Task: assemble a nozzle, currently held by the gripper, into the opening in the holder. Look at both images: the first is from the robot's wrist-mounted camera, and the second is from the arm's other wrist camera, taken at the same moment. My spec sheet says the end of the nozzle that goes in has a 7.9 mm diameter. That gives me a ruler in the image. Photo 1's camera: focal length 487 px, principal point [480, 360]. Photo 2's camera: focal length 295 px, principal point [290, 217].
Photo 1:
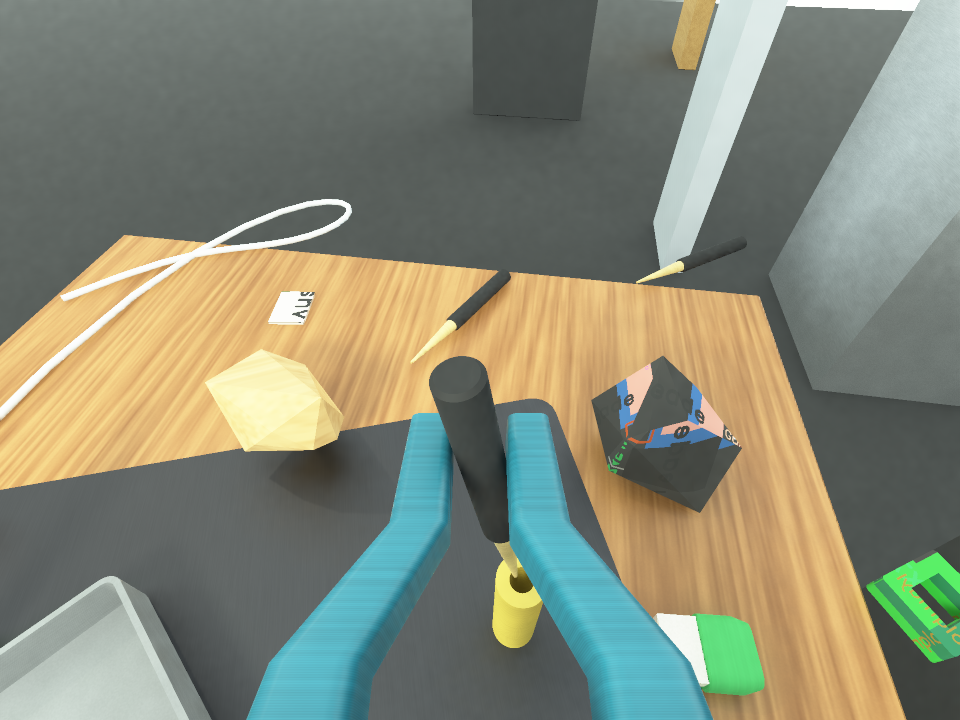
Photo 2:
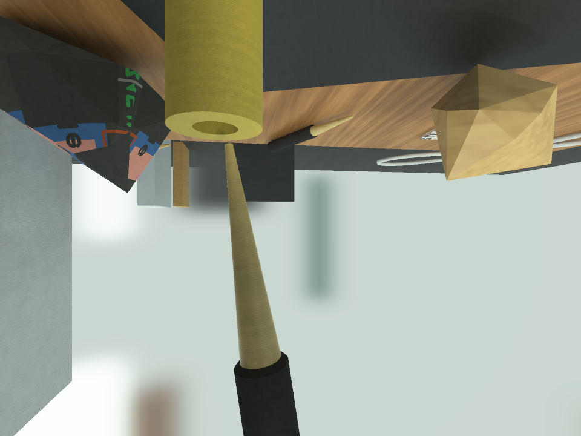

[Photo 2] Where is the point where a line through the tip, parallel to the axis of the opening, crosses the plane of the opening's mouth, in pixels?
[228, 129]
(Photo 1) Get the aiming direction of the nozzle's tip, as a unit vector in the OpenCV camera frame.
[0.15, 0.65, 0.74]
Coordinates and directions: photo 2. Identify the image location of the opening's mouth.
[215, 128]
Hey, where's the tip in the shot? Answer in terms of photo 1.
[515, 575]
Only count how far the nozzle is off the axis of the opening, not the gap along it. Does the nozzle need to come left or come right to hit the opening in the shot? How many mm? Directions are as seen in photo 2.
Left, 2.4 mm
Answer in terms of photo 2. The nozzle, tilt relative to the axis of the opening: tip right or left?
Left
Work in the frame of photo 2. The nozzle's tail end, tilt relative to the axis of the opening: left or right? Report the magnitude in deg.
Right, 8°
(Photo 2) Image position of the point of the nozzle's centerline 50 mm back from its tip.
[267, 403]
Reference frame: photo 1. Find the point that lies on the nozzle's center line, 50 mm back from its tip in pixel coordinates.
[497, 512]
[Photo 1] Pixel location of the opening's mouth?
[521, 579]
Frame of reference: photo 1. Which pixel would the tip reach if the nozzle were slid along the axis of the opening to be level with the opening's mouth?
[514, 577]
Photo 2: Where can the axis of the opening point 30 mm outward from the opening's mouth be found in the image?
[215, 286]
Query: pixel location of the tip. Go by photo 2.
[228, 144]
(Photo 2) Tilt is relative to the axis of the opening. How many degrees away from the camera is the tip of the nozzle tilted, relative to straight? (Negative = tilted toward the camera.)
2°
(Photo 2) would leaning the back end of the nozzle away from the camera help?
yes
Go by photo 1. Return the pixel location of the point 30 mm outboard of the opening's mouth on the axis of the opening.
[528, 546]
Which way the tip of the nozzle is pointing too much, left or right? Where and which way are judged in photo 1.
It points too much to the right.
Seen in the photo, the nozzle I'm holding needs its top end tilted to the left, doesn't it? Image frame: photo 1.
No
